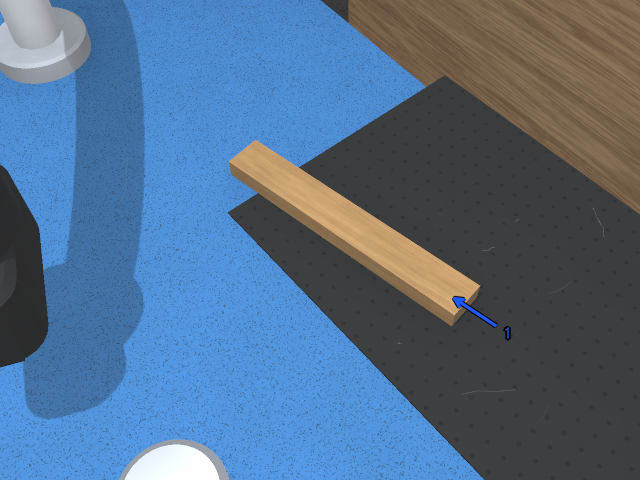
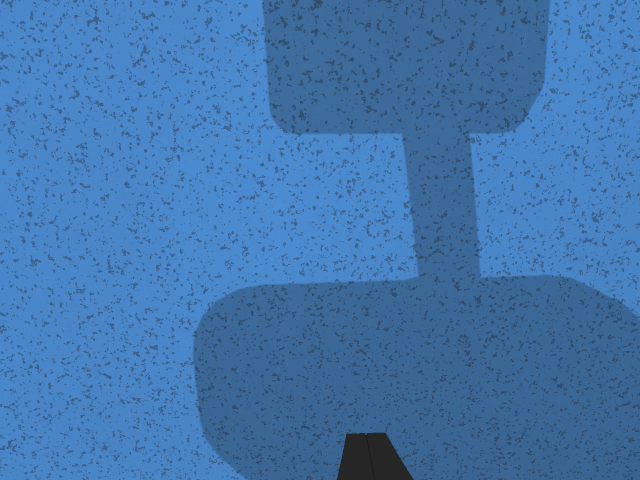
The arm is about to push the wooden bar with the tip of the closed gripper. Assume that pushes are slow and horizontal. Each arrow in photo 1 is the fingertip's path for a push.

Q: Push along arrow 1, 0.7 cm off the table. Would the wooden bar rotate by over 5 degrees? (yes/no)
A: no
